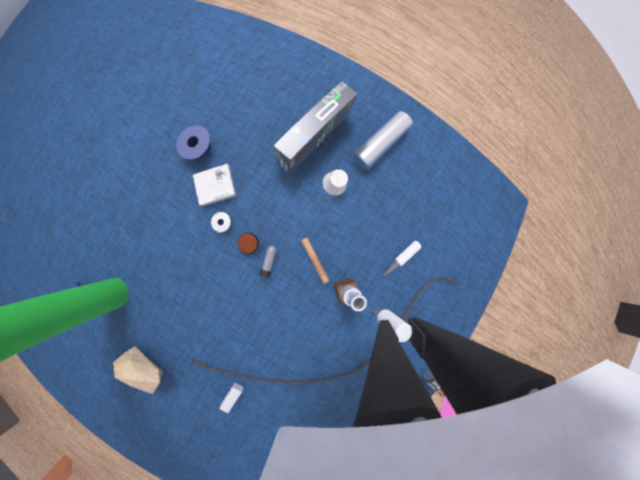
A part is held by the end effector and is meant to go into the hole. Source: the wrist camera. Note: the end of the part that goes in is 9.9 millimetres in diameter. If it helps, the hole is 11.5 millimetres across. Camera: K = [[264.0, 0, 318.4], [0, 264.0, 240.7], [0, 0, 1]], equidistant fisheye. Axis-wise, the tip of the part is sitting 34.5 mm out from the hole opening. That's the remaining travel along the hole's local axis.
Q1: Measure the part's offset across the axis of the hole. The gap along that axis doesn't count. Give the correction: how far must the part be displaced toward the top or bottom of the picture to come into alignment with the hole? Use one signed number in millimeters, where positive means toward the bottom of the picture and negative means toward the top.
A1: +3.7 mm

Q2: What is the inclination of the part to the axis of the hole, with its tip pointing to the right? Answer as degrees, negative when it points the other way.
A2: 0.6

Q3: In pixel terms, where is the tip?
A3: (374, 308)

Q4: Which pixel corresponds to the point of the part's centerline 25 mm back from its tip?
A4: (384, 317)

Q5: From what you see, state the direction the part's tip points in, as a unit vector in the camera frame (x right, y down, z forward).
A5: [-0.09, -0.01, 1.00]

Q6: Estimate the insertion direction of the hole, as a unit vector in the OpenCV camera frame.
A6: [-0.10, -0.01, 0.99]

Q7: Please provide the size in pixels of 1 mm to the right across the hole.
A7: 1.0

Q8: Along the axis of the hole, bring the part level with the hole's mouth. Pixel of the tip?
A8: (363, 299)

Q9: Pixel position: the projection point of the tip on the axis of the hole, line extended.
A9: (369, 313)
